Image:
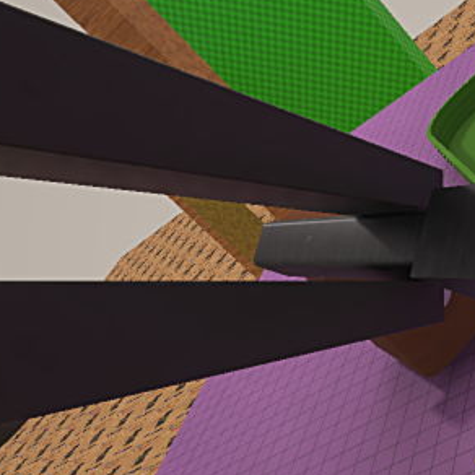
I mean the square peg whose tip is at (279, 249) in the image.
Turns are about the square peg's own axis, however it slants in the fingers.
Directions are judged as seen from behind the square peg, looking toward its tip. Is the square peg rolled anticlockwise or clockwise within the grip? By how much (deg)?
Clockwise, 16°
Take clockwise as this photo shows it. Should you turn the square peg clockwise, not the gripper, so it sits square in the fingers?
No
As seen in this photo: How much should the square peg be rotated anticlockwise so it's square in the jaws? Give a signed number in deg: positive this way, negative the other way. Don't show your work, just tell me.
+16
